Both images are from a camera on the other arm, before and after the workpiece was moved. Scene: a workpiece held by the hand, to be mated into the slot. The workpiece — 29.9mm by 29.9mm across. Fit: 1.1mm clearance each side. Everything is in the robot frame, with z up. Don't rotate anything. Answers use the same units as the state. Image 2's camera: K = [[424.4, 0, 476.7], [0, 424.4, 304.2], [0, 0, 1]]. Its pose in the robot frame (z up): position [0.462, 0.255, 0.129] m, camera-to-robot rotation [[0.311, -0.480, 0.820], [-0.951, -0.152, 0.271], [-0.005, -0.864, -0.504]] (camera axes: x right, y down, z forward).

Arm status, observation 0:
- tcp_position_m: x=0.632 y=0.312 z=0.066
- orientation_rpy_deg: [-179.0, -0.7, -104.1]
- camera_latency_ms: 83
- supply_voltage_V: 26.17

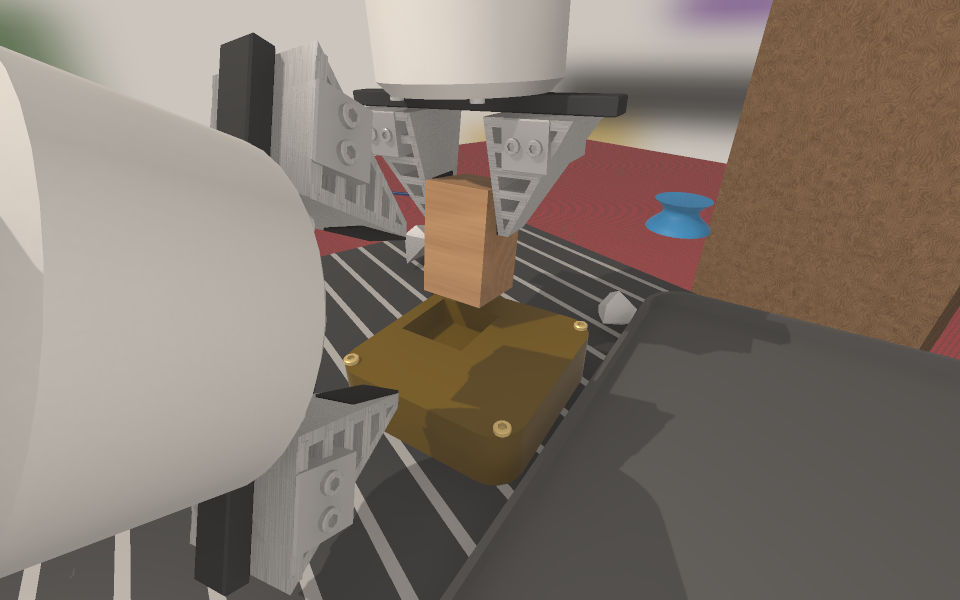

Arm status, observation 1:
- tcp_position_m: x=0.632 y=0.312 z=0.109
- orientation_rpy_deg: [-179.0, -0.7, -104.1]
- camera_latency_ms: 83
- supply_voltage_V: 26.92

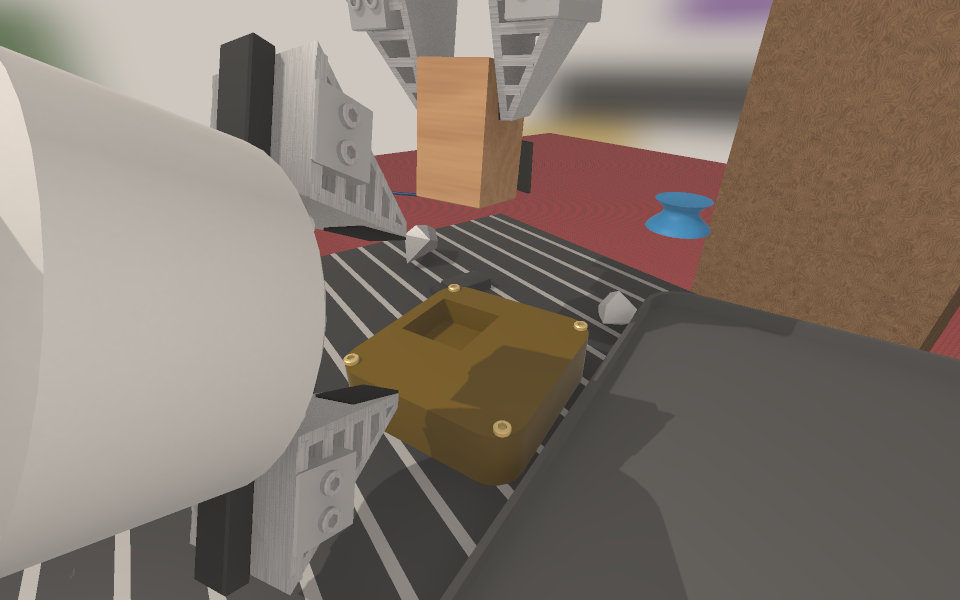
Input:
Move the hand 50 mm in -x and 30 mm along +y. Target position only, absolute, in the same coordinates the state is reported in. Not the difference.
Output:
x=0.582 y=0.342 z=0.109
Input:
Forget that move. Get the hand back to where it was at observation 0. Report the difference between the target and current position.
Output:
x=0.000 y=0.000 z=-0.043
